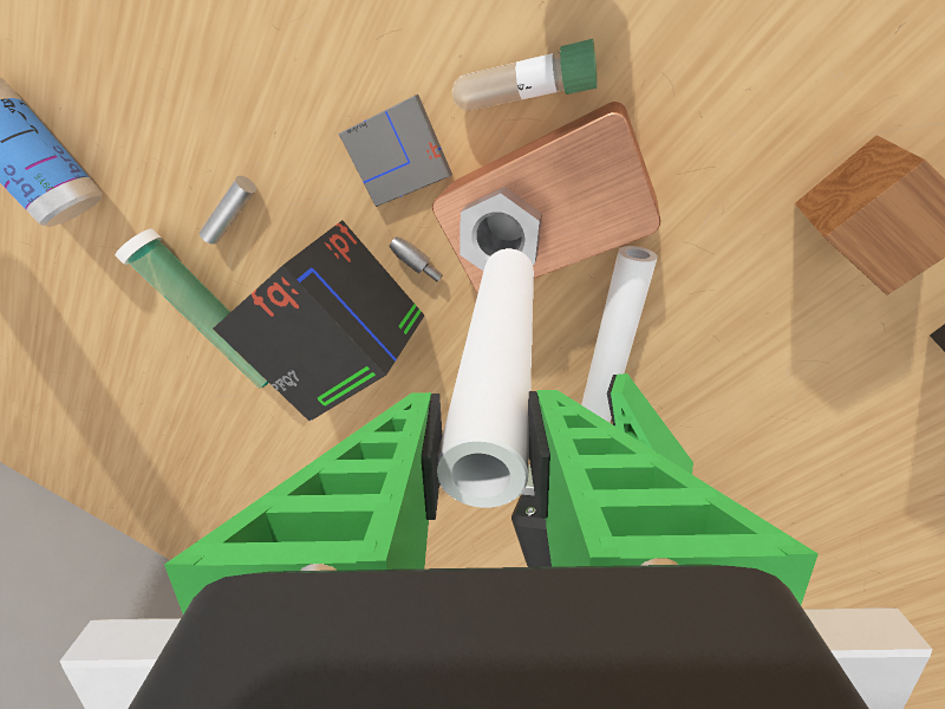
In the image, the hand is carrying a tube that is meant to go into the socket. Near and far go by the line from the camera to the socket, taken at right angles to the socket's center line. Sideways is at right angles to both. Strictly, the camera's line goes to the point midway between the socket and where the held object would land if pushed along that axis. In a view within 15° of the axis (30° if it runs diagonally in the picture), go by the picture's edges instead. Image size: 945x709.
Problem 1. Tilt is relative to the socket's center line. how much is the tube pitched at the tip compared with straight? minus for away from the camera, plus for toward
-5.9°
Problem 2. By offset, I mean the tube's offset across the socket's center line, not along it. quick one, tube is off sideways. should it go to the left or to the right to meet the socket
to the left
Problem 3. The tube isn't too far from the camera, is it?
No, it isn't.
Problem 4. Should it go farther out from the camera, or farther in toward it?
Farther out from the camera, 7.2 mm.
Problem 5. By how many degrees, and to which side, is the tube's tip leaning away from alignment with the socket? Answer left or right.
5.4 degrees, left
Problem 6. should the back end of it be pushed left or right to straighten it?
left
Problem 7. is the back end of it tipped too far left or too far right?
right
